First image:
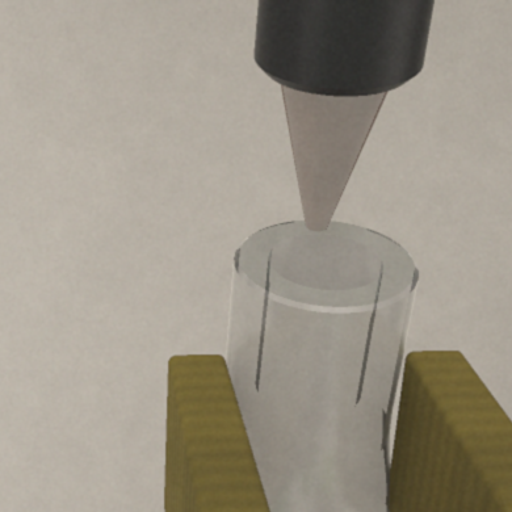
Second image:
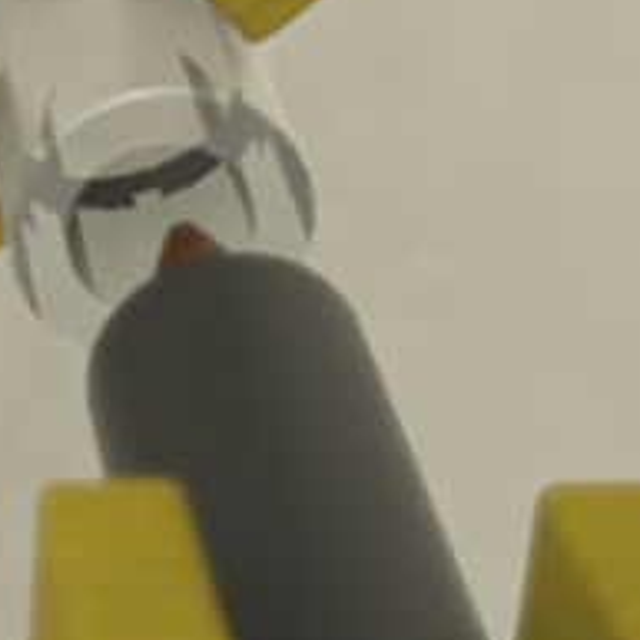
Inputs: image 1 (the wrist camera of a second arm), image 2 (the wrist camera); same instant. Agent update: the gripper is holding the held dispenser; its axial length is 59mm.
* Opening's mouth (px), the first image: (325, 260)
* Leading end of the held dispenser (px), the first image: (316, 226)
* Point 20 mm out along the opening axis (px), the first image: (353, 61)
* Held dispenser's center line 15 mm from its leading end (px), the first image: (335, 73)
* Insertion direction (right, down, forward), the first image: [0.02, 0.81, 0.58]
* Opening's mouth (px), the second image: (160, 231)
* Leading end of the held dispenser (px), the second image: (182, 237)
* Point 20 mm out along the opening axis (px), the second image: (209, 400)
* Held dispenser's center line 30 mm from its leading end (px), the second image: (269, 516)
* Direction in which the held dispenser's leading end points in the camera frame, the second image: [0.02, -0.54, 0.84]
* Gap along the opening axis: 4.3 mm
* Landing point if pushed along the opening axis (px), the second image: (172, 204)
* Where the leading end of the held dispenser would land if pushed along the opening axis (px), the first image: (311, 265)

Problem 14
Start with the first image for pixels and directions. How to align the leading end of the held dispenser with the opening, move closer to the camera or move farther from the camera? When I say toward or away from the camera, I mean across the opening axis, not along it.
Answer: Farther

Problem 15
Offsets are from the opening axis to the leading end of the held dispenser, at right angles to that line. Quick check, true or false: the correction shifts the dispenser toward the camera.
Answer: False
